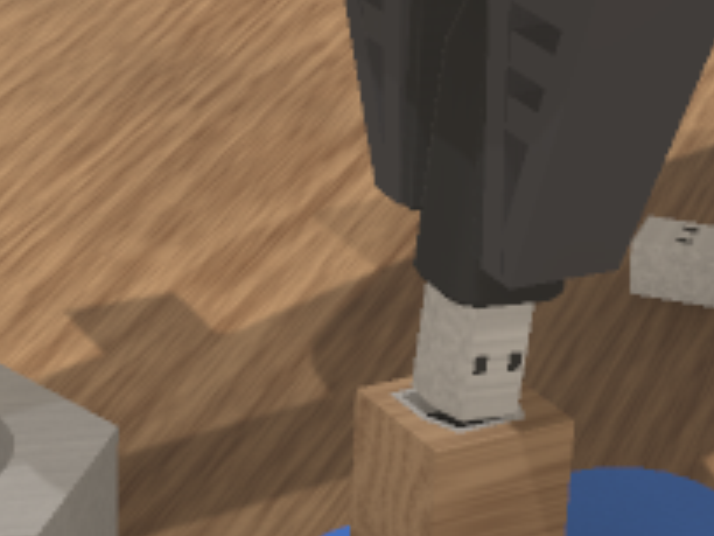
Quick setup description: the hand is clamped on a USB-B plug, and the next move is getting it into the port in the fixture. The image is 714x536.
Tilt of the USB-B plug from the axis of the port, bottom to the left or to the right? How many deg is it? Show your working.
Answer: Bottom at (468, 402)
10 mm back along its center line: (484, 302)
If it were straight, that would be at (475, 302)
The difference has a component of 8.8 px to the right
At about 11.32 px/mm, that's 8.8 / 11.32 = 0.8 mm
Its tail end leans asin(0.8 / 10) = 5° that way, so its bottom points to the left
Answer: Left, 5°
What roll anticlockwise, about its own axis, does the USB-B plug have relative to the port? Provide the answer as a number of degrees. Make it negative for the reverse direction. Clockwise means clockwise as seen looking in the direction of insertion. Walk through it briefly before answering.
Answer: Across its bottom, its midline runs from (430, 406) to (507, 398)
Matched to the port, that would run from (431, 407) to (505, 396)
So it's rolled about 3° clockwise
Answer: -3
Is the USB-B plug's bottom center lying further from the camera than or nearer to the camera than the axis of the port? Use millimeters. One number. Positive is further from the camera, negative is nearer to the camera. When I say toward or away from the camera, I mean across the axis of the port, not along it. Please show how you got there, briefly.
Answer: Bottom at (468, 402), port at (464, 404)
Gap along the axis ≈ 0.5 mm
Pushed straight in, it lands at (468, 406)
Its miss has a component of 2.3 px nearer to the camera
Scale that way ≈ 4.91 px/mm
Offset = 2.3 / 4.91 = 0.5 mm
Answer: -0.5
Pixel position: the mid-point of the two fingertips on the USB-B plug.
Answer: (492, 227)
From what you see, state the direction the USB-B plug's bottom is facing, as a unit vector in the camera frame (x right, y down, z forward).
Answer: [-0.07, 0.91, 0.41]
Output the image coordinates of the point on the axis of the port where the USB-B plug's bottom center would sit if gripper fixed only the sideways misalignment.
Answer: (464, 399)
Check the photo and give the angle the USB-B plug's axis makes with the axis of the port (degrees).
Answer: 5°
